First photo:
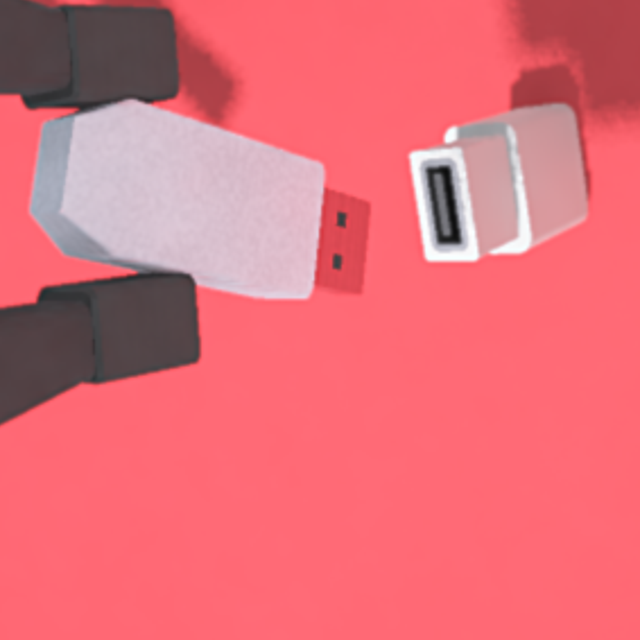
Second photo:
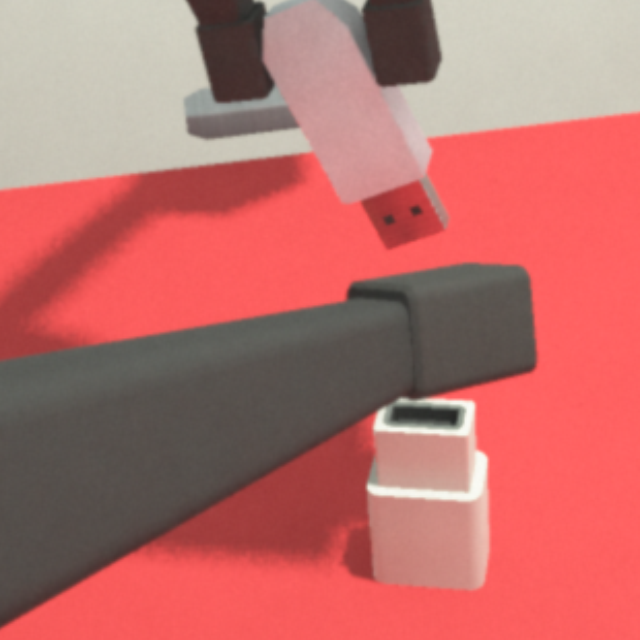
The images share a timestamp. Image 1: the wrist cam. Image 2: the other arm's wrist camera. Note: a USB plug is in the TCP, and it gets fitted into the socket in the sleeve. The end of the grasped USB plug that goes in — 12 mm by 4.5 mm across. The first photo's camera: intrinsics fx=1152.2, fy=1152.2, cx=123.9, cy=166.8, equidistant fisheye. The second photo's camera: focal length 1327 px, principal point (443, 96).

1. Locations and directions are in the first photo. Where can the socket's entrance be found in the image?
(444, 205)
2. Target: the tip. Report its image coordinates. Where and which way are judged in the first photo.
(354, 248)
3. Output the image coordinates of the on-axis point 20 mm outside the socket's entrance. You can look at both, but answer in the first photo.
(366, 234)
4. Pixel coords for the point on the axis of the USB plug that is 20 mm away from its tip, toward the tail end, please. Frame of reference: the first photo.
(245, 219)
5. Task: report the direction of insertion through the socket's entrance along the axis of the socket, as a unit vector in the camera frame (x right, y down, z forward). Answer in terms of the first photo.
[0.75, -0.18, 0.64]
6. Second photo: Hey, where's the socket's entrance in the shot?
(424, 415)
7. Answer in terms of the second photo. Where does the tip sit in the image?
(418, 234)
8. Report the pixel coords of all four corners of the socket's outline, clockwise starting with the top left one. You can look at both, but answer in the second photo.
(393, 405), (460, 409), (456, 426), (388, 422)
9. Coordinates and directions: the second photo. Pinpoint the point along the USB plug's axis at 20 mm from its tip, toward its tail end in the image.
(368, 141)
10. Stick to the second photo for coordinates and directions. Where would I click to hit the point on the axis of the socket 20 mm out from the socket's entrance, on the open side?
(419, 323)
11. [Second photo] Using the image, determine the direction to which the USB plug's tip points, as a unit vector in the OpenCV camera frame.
[0.43, 0.84, 0.34]
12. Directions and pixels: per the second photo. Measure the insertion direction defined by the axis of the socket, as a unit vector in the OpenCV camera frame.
[0.04, 0.91, 0.42]
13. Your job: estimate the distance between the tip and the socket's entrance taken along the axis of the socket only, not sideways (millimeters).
33.0
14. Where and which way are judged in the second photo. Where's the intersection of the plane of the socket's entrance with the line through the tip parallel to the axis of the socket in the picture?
(426, 387)
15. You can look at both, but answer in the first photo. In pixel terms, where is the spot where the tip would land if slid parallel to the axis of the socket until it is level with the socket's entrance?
(488, 197)
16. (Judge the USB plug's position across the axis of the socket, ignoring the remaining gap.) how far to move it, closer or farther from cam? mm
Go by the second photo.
closer, 8.3 mm
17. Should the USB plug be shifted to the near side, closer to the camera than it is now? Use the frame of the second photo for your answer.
Yes
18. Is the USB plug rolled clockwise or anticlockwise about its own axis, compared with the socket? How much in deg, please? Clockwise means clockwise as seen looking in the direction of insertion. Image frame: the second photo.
0°
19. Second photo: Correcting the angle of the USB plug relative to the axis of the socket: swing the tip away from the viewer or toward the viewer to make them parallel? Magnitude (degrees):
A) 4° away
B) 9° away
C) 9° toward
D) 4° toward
A
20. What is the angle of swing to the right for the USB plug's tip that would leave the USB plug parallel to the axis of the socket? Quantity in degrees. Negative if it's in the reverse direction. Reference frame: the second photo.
-23
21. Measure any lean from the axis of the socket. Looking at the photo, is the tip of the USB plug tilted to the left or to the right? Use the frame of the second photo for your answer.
To the right.
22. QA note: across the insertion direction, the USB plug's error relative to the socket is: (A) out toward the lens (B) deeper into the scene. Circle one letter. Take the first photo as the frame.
A
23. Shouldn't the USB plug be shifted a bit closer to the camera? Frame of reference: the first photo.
No
